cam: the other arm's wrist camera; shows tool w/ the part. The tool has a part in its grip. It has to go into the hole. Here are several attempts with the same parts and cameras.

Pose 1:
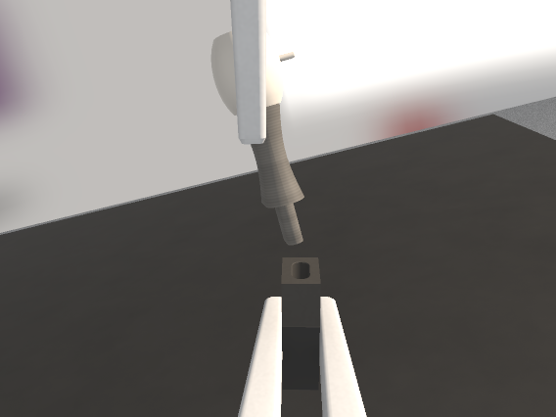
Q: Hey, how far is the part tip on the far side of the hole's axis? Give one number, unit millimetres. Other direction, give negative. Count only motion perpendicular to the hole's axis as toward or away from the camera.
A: -0.2

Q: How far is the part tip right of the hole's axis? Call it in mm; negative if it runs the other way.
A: -1.4

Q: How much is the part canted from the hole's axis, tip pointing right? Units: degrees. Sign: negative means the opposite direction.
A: 15

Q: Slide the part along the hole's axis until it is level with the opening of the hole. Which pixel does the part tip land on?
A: (293, 270)

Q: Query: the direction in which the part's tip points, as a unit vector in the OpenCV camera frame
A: [0.27, 0.94, 0.23]

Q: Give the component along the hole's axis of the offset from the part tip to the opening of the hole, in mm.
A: 6.3

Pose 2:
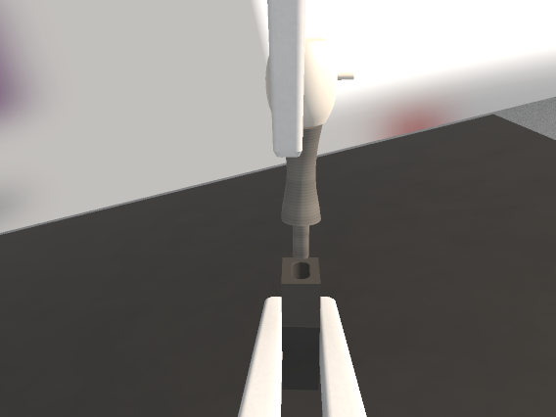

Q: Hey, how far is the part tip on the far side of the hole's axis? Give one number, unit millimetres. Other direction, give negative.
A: 0.0

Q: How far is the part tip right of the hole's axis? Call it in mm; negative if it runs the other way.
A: 0.0

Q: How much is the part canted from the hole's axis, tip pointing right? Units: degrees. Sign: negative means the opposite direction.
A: 0

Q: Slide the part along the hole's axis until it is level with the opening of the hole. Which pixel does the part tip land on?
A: (300, 270)

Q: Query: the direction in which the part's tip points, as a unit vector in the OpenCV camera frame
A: [0.02, 0.92, 0.40]

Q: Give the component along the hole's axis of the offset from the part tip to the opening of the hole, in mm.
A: 3.8

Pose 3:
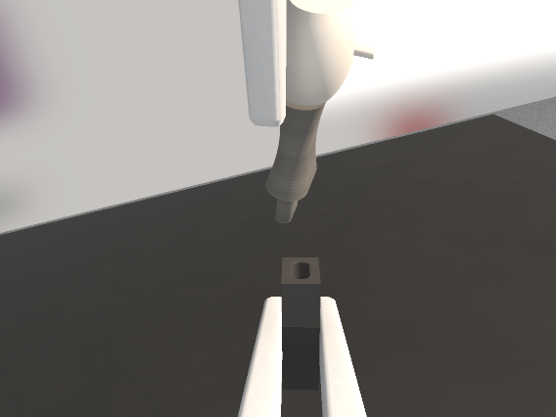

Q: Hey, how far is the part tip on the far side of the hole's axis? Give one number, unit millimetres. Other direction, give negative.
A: -1.9

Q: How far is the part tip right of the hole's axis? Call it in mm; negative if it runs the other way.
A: -2.6

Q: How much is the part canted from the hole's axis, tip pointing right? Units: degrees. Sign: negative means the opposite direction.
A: -8

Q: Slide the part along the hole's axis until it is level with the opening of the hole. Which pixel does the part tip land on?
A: (286, 274)

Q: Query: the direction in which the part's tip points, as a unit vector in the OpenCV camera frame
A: [-0.10, 0.71, 0.69]

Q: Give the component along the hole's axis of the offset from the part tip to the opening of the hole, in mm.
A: 12.6

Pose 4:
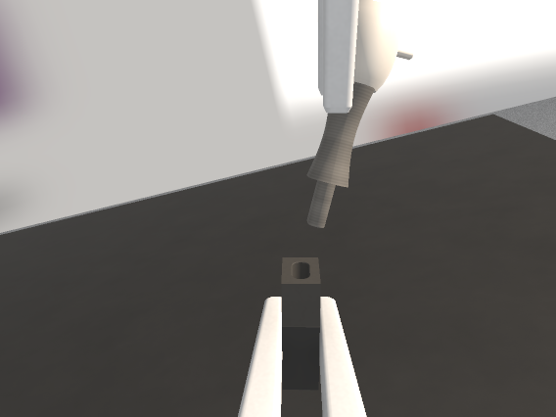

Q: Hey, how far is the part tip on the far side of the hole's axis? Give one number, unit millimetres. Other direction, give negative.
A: -2.0

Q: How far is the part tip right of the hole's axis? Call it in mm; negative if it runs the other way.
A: 2.6

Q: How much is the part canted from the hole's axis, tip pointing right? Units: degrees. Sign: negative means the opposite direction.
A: -14

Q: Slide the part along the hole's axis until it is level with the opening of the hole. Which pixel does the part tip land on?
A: (314, 275)

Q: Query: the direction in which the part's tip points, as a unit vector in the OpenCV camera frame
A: [-0.24, 0.96, 0.17]

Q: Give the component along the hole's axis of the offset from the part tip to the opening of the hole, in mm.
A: 10.2
